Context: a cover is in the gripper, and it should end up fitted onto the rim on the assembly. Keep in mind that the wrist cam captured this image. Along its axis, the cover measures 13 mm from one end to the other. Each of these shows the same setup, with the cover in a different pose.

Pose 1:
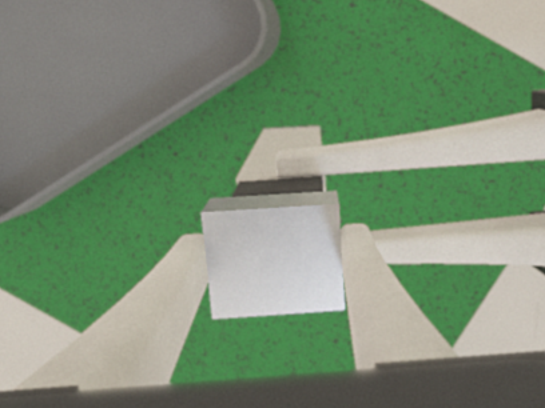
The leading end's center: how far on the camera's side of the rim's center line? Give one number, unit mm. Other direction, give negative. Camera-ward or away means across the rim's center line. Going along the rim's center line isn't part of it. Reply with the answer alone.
0
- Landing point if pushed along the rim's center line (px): (280, 226)

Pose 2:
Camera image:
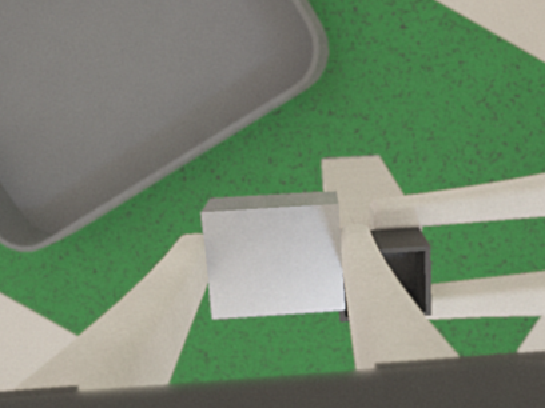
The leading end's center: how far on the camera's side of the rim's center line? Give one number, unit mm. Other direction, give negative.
+13
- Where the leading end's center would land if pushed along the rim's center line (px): (278, 240)

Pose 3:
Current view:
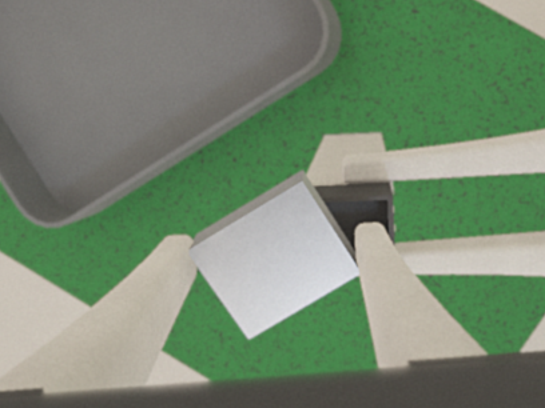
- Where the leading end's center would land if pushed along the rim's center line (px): (283, 231)

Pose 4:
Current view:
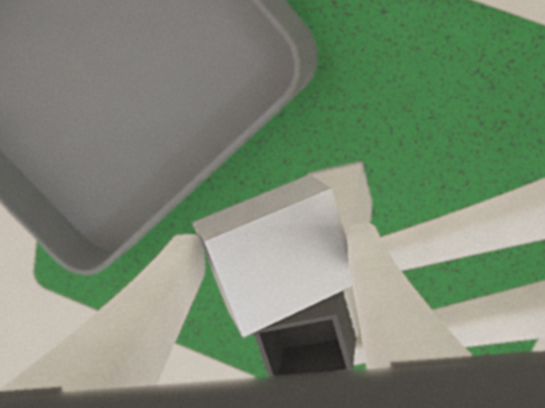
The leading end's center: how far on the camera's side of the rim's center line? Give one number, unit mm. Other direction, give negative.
+31
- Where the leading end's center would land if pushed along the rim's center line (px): (276, 225)

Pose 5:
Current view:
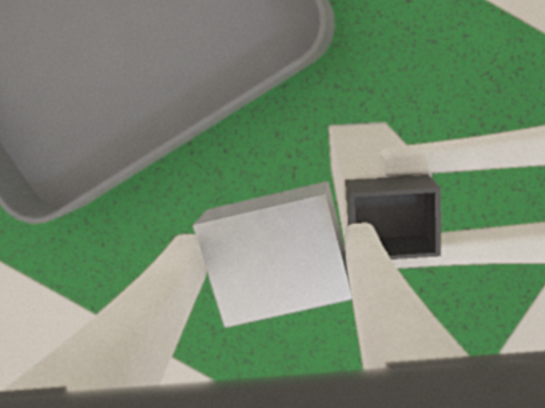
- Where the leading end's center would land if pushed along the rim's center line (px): (282, 230)

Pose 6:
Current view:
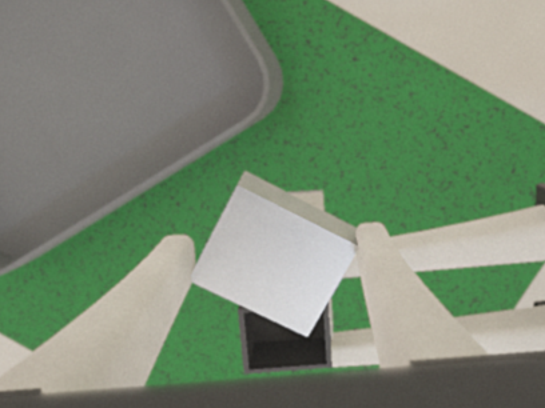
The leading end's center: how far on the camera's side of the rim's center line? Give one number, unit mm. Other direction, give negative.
+27
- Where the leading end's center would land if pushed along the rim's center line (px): (279, 232)

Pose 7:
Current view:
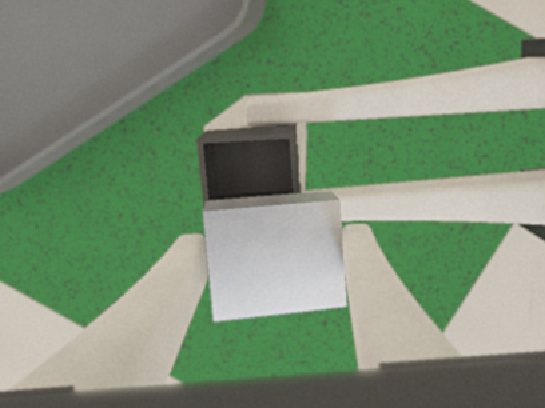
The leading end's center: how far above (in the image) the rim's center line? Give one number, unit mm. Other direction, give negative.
-15
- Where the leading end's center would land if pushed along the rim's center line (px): (274, 236)

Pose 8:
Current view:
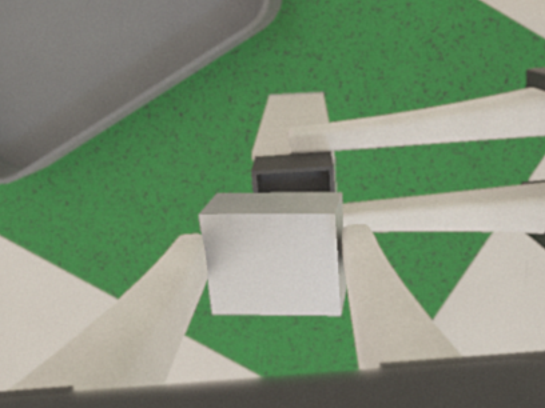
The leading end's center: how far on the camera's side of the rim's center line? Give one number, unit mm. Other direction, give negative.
0
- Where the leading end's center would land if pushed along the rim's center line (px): (286, 197)
